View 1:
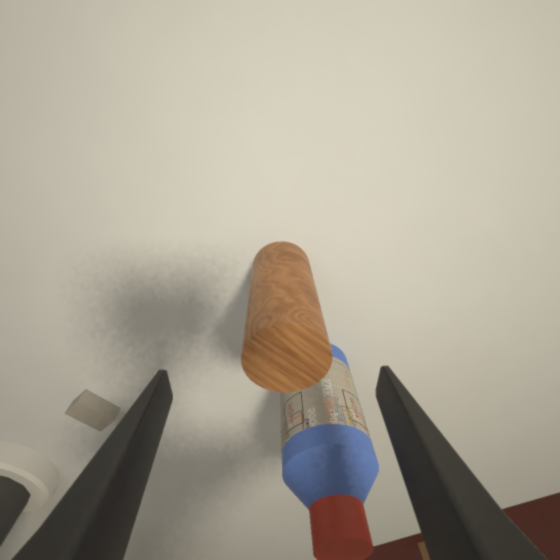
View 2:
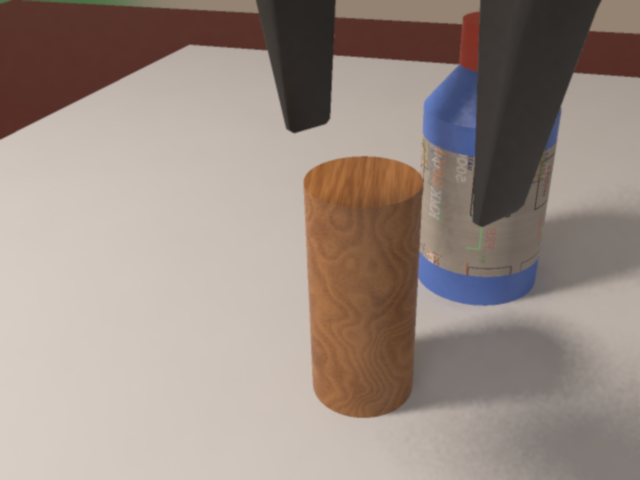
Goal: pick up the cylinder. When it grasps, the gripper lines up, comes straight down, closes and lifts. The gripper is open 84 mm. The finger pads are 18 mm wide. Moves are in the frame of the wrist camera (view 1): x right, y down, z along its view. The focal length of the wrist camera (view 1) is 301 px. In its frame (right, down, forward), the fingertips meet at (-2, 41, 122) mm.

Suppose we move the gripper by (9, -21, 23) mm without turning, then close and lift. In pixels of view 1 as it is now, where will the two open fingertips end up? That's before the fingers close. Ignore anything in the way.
(205, 321) and (380, 319)

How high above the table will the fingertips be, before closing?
57 mm

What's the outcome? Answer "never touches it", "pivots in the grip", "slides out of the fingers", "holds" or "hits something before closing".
holds

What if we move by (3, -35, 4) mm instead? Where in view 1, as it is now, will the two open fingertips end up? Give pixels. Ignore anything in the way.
(181, 295) and (381, 292)

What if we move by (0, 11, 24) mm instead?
(188, 388) and (361, 385)
